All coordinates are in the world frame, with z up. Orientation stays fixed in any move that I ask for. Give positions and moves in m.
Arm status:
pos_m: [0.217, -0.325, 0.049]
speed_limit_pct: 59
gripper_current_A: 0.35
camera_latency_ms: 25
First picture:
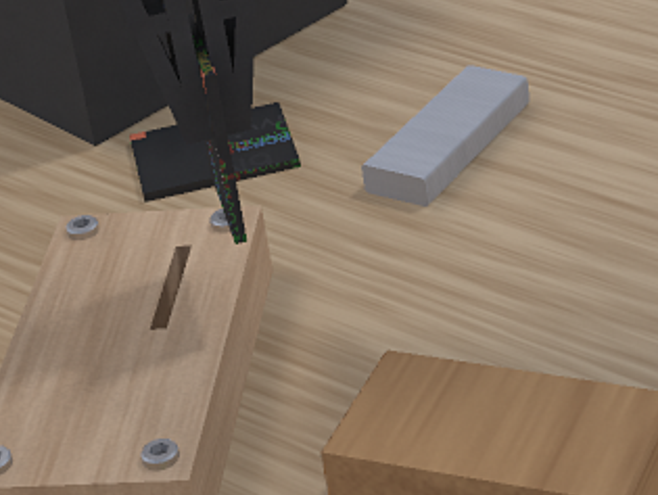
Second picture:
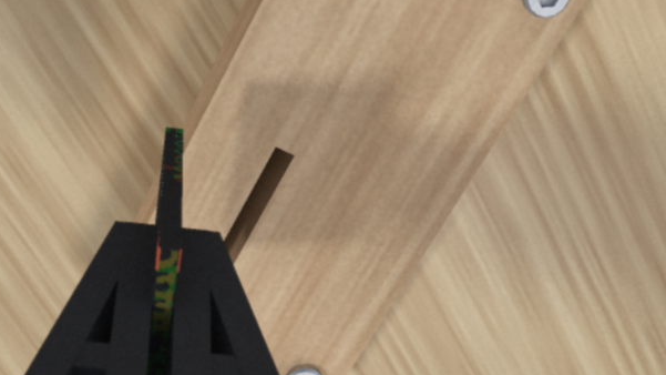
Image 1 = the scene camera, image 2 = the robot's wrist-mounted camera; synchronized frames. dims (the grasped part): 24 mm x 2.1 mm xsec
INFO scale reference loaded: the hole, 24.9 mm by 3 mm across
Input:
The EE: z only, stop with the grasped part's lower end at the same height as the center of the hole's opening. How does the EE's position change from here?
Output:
[0.000, 0.000, -0.017]
